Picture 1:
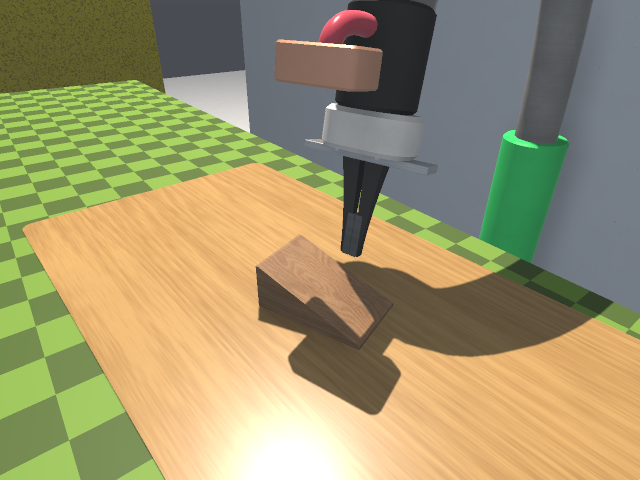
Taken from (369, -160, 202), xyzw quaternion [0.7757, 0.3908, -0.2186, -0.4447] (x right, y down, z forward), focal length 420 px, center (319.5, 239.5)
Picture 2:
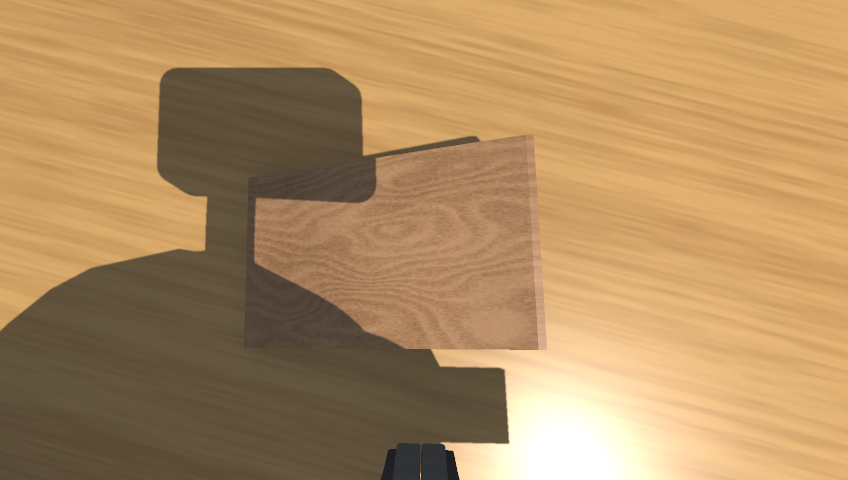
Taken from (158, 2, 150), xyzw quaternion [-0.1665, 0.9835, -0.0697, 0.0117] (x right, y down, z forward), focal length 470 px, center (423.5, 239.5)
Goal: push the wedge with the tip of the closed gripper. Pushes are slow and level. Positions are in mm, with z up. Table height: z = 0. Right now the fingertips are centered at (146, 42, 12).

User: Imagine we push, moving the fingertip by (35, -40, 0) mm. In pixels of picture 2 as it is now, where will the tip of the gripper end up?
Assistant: (354, 279)

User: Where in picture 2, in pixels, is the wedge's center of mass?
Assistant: (418, 252)

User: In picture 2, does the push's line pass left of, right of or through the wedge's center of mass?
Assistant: Left of it

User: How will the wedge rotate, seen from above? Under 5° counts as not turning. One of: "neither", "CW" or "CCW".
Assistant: CW

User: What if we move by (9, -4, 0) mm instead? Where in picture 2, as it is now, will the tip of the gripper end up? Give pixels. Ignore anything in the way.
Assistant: (395, 430)
